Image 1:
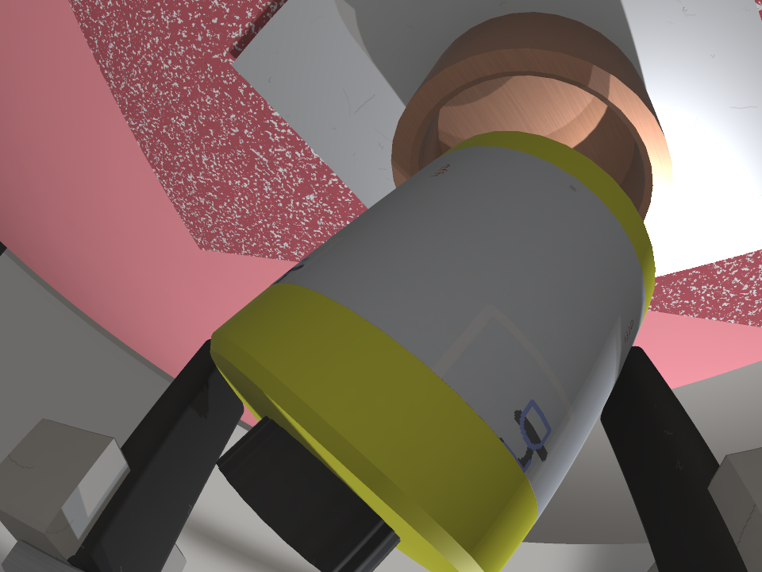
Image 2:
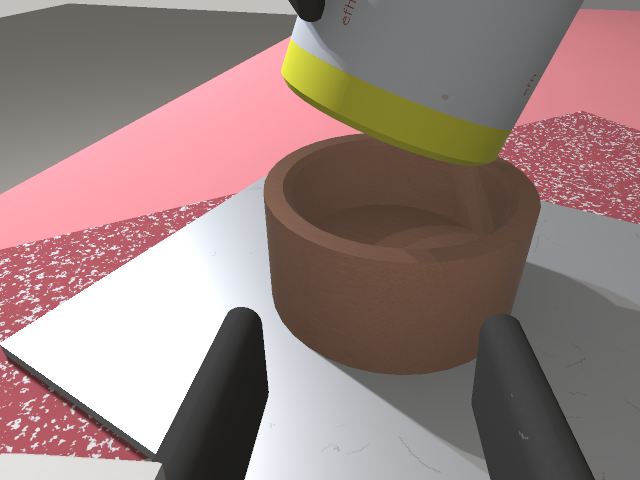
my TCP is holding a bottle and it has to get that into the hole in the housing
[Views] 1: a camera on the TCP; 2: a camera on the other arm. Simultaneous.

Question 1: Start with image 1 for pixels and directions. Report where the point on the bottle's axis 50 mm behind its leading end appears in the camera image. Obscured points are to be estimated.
[412, 393]

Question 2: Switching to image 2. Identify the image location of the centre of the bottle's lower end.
[386, 116]

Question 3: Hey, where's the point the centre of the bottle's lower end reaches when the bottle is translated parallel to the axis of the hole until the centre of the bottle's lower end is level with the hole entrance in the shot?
[382, 179]

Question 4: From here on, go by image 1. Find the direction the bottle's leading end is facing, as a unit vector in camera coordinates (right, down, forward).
[0.65, -0.60, 0.46]

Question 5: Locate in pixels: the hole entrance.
[529, 189]

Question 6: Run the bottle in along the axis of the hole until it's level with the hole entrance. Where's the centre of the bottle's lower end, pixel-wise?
[539, 201]

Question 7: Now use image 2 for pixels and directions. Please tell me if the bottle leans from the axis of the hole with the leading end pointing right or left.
left

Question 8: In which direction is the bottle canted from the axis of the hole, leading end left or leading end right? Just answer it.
left

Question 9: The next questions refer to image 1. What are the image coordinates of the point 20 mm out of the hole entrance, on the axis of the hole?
[522, 235]

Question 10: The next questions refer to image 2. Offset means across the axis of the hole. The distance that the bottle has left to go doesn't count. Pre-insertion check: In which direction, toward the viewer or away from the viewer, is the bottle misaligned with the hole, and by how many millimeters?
Away from the viewer, 1.4 mm

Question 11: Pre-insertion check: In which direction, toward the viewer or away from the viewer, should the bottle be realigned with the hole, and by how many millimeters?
Toward the viewer, 1.4 mm

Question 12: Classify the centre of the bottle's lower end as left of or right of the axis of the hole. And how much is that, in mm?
left, 4.8 mm

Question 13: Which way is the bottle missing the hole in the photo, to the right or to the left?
It's missing it to the left.

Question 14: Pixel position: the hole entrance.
[397, 182]

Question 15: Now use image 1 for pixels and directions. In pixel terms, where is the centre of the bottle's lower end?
[533, 249]

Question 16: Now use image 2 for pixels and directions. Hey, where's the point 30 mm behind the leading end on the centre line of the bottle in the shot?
[432, 8]

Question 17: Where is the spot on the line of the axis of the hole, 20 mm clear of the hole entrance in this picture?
[403, 120]

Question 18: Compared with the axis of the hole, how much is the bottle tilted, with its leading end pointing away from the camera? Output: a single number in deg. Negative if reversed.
-9
